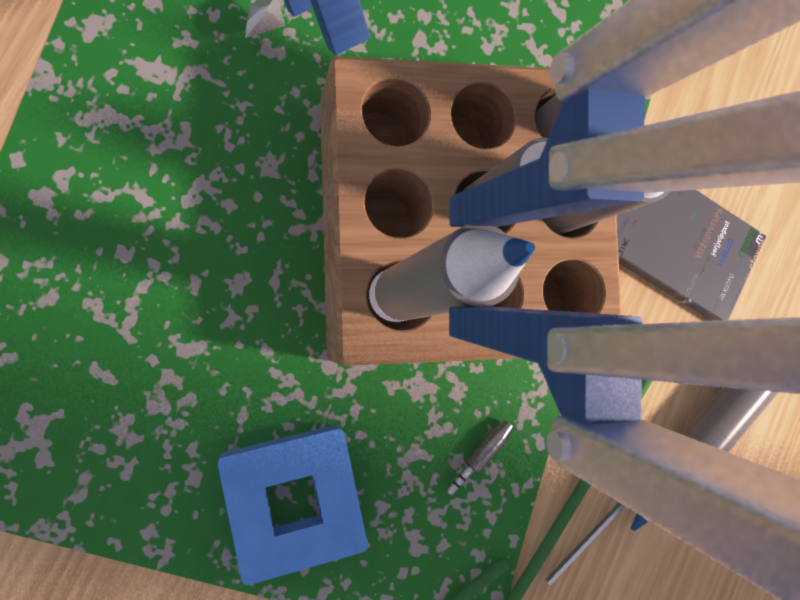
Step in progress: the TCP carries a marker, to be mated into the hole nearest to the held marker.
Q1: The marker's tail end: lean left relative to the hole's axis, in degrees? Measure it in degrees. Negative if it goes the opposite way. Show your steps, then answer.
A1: Leading end at (395, 295)
50 mm back along its center line: (434, 281)
If it were straight, that would be at (431, 283)
The difference has a component of 2.6 px right
At about 3.54 px/mm, that's 2.6 / 3.54 = 0.7 mm
Its tail end leans asin(0.7 / 50) = 1° that way, so its leading end points left
Final answer: -1
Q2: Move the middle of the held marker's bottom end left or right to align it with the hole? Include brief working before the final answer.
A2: Leading end at (395, 295), hole at (402, 295)
Gap along the axis ≈ 0.3 mm
Pushed straight in, it lands at (394, 295)
Its miss has a component of 7.2 px left
Scale that way ≈ 2.82 px/mm
Offset = 7.2 / 2.82 = 2.6 mm
Final answer: Right
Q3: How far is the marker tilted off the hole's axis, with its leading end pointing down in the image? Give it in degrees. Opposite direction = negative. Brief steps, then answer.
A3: Leading end at (395, 295)
50 mm back along its center line: (434, 281)
If it were straight, that would be at (431, 283)
The difference has a component of 2.3 px up in the image
At about 3.65 px/mm, that's 2.3 / 3.65 = 0.6 mm
Its tail end leans asin(0.6 / 50) = 1° that way, so its leading end points down in the image
Final answer: 1
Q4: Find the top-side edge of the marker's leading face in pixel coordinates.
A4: (395, 271)
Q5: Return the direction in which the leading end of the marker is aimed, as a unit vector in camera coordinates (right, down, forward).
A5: [-0.22, 0.07, 0.97]
